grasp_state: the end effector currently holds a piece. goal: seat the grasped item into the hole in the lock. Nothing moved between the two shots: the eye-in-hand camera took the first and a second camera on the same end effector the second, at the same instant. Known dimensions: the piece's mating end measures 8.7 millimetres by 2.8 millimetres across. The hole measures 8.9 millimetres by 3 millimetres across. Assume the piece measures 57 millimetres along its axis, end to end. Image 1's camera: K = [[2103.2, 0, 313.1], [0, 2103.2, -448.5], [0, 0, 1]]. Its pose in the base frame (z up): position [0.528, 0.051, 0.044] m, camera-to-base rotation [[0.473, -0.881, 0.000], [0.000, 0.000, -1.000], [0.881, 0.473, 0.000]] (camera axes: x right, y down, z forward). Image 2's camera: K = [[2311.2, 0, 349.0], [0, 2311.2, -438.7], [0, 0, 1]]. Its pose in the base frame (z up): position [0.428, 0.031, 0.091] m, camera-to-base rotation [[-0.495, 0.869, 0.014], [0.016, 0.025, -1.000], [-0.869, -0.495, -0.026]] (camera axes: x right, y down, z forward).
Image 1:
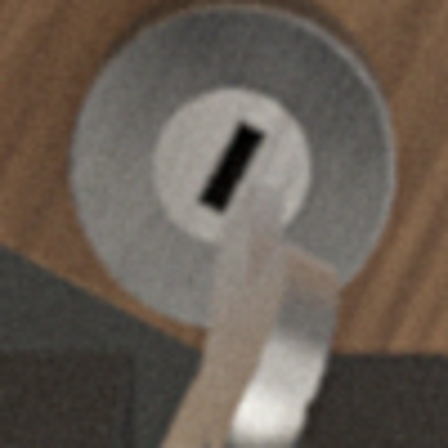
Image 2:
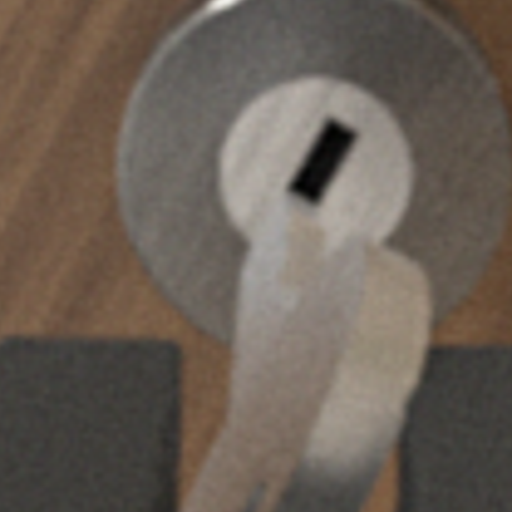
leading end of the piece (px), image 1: (247, 219)
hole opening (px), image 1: (231, 167)
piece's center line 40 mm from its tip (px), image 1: (229, 405)
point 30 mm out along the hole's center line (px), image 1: (217, 277)
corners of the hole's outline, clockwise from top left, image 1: (240, 118), (268, 133), (223, 216), (195, 201)
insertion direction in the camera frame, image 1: [0.00, 0.00, 1.00]
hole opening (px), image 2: (315, 173)
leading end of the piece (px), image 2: (290, 213)
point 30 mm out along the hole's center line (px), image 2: (316, 308)
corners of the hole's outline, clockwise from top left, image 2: (327, 114), (361, 133), (304, 232), (270, 213)
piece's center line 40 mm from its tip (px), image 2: (282, 435)
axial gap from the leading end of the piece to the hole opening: 13 mm
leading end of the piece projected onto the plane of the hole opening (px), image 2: (291, 162)
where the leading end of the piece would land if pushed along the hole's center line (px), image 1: (251, 175)

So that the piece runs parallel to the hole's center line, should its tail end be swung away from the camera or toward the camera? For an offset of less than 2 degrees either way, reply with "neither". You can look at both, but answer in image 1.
neither

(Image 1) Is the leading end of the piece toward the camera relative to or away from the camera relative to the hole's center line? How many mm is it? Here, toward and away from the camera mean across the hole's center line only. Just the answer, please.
away, 1 mm

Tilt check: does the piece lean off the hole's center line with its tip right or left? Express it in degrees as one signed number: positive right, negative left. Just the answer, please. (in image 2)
0
